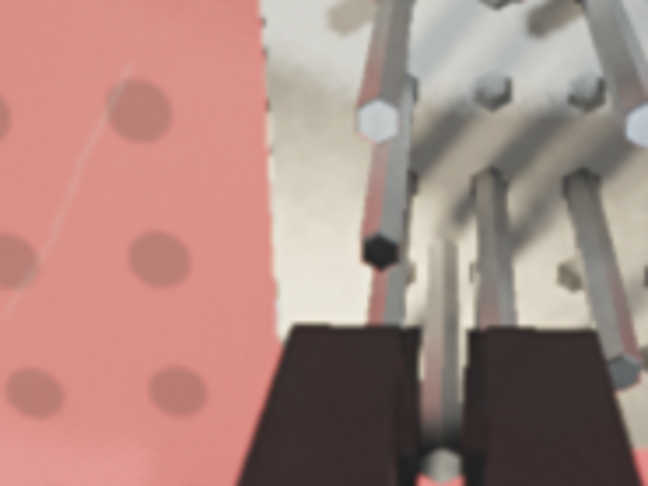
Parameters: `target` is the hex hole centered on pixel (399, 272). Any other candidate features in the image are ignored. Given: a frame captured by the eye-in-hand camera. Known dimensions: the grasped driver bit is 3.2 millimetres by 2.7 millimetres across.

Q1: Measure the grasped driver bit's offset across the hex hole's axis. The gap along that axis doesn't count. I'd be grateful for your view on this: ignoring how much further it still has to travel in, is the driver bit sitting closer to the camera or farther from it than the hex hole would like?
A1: closer
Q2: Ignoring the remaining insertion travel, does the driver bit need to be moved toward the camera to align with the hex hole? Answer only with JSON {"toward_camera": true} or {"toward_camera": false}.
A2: {"toward_camera": false}
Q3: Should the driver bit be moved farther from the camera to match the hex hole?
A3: Yes
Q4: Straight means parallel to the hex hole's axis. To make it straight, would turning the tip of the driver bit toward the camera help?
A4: Yes
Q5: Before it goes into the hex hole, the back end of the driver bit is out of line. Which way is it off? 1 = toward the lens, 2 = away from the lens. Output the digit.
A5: 1
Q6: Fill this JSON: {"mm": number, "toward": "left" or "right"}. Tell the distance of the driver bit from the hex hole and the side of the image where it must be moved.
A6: {"mm": 3.9, "toward": "left"}
